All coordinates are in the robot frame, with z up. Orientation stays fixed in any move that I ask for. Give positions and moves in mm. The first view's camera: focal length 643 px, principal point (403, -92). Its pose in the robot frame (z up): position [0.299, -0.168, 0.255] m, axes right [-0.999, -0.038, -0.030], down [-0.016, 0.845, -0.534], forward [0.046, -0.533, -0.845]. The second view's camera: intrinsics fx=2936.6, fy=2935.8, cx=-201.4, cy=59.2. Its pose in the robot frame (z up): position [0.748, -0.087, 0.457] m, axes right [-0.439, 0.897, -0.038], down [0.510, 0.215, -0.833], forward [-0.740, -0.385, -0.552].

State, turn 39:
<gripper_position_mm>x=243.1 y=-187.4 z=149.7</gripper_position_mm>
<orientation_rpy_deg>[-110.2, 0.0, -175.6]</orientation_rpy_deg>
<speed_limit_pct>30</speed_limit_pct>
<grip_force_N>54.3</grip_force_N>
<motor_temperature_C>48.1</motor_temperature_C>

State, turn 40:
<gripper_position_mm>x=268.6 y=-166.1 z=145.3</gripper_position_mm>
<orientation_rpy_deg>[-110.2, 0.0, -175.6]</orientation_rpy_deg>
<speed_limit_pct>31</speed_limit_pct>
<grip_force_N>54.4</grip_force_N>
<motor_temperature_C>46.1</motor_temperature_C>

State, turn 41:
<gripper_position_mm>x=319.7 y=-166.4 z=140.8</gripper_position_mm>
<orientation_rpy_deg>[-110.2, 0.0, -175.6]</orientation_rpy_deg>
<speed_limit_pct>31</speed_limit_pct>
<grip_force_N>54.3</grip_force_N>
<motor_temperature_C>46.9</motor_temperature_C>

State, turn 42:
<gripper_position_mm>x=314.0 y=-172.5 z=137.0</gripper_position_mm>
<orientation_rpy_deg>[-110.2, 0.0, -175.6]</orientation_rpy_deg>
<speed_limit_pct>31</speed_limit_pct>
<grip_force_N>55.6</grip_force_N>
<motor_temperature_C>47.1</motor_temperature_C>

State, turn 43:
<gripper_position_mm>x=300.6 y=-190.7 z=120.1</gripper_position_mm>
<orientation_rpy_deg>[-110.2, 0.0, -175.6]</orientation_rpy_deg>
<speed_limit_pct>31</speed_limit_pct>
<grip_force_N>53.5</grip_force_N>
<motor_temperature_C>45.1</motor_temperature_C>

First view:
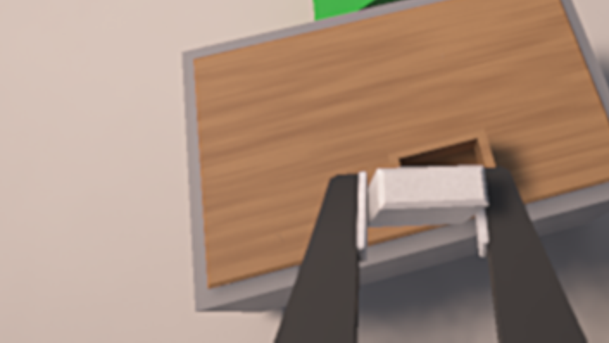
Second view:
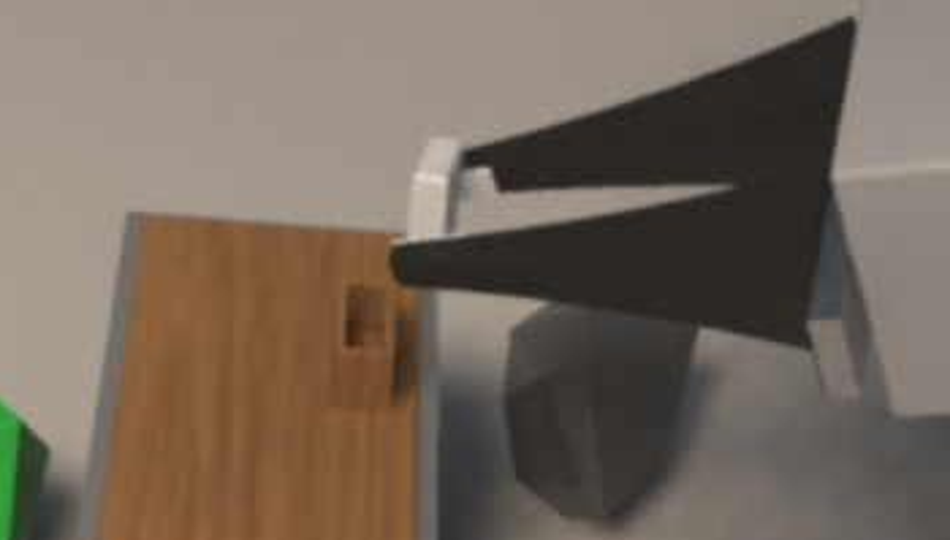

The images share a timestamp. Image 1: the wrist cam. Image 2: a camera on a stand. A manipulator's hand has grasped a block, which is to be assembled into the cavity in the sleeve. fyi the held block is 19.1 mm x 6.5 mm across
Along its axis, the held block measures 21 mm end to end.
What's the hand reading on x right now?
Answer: 300.6 mm
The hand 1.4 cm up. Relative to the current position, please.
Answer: x=0.0 y=0.0 z=14.0
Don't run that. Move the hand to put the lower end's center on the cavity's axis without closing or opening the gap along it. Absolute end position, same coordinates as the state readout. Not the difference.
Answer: x=294.5 y=-203.7 z=120.1
